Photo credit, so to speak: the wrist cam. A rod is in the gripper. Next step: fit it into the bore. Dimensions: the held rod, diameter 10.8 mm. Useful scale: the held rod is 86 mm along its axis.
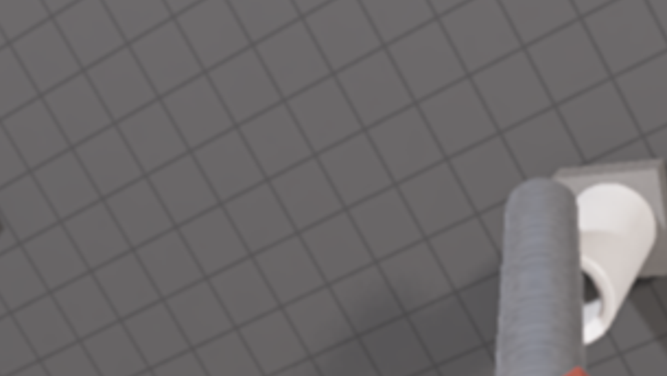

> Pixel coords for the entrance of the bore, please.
[563, 299]
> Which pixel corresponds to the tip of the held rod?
[542, 210]
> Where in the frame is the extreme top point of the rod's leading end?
[542, 178]
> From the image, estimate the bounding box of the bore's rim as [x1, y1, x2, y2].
[528, 265, 599, 333]
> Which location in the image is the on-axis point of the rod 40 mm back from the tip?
[541, 362]
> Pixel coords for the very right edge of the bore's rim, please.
[599, 303]
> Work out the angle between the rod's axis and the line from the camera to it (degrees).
27°
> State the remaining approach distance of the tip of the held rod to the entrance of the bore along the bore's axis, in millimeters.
2 mm
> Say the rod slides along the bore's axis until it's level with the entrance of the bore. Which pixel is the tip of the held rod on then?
[545, 207]
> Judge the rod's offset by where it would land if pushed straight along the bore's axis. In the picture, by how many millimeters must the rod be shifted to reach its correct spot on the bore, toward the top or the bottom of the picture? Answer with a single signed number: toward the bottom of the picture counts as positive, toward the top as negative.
+15 mm
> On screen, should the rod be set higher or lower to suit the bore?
lower
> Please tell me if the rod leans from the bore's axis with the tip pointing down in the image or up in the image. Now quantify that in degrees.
Up, 9°
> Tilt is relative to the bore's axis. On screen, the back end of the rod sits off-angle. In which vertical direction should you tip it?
Up
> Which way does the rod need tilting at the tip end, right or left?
Right
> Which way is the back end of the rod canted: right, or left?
It's canted right.
